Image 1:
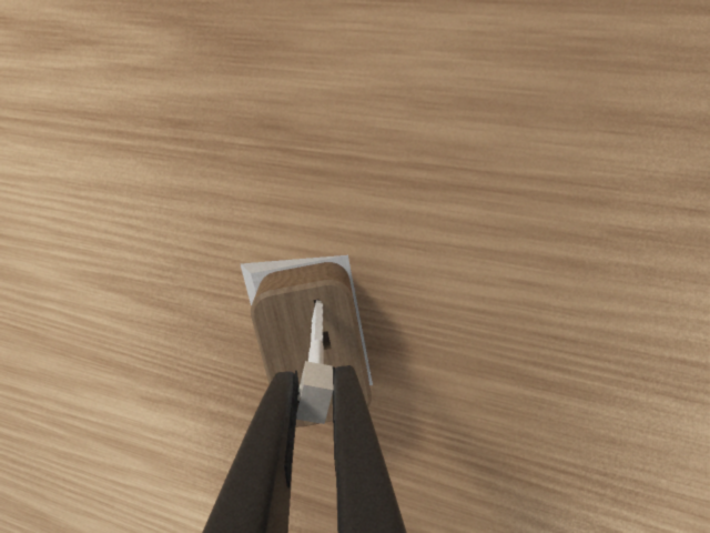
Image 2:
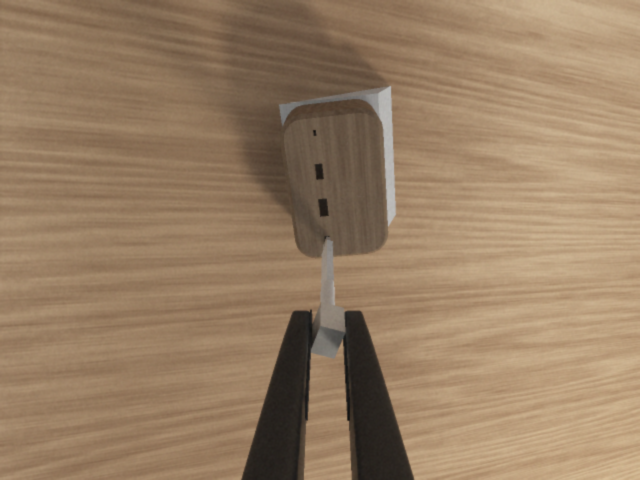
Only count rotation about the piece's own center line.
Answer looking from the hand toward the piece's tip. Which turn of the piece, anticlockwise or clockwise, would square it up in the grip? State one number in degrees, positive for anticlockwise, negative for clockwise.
18

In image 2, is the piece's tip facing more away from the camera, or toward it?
Away
